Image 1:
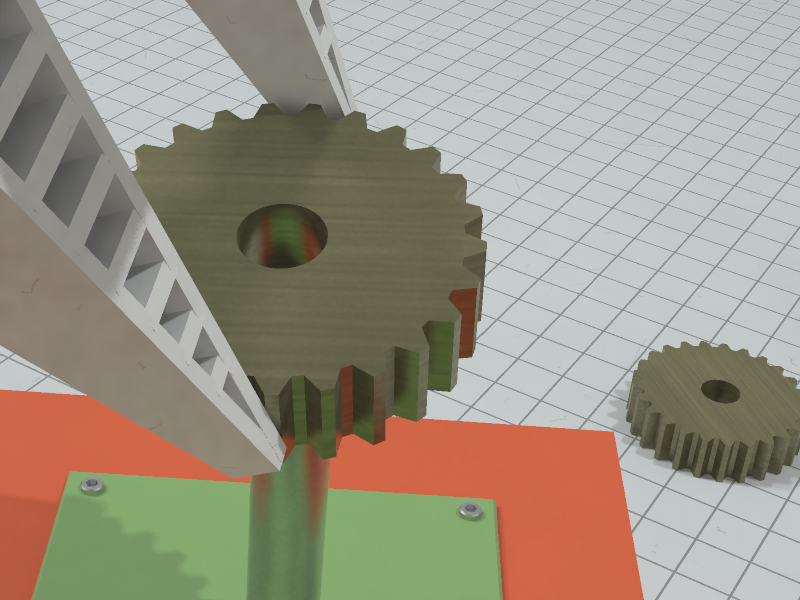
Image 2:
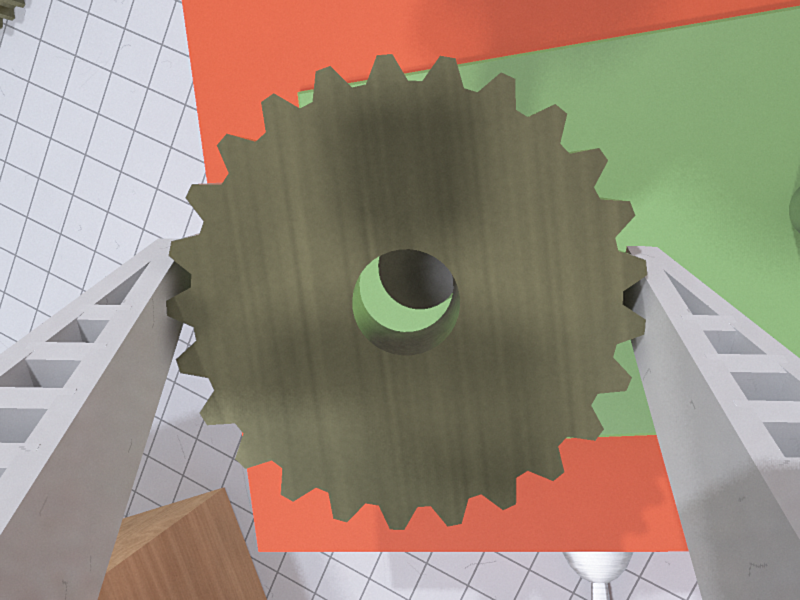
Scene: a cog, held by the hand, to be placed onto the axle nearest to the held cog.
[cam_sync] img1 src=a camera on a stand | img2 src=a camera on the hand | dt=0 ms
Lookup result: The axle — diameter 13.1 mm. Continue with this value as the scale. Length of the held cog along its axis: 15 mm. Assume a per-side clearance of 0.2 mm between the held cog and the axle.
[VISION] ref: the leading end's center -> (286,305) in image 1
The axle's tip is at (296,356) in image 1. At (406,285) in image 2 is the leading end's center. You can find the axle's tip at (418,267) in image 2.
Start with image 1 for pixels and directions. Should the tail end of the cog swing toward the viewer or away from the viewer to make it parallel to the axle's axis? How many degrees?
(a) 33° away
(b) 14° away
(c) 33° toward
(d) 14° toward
b

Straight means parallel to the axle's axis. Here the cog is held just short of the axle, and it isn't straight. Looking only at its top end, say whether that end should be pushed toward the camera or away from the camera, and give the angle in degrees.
Away from the camera, 14°

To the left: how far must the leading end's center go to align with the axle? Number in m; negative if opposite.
-0.0019

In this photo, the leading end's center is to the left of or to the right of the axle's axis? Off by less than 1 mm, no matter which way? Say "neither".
Left

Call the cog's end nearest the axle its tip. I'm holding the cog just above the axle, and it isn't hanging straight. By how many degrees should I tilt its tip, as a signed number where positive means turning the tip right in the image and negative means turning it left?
-4°

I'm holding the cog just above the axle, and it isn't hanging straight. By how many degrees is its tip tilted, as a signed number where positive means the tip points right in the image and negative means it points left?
4°

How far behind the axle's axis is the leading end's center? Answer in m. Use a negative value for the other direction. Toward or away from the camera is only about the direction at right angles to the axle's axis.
-0.0003

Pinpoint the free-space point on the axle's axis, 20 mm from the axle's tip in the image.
(301,247)

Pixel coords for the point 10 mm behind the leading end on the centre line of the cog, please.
(283,260)

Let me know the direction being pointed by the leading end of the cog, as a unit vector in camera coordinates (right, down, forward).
[-0.02, 0.67, 0.74]

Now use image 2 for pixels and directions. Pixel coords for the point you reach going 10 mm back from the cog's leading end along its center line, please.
(406,296)

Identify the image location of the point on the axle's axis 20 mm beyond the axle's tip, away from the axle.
(381,280)

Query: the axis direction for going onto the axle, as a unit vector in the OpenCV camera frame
[0.27, -0.12, 0.96]

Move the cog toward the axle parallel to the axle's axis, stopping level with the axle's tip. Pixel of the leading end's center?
(422,279)

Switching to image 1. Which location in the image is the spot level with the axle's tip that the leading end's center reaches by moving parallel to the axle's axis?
(284,356)

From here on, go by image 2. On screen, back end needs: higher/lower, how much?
Higher, 2°

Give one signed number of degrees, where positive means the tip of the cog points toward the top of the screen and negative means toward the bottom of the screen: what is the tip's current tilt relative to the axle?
2

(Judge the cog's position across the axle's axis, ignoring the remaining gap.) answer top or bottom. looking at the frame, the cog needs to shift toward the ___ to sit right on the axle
top

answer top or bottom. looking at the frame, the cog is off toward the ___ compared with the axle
bottom
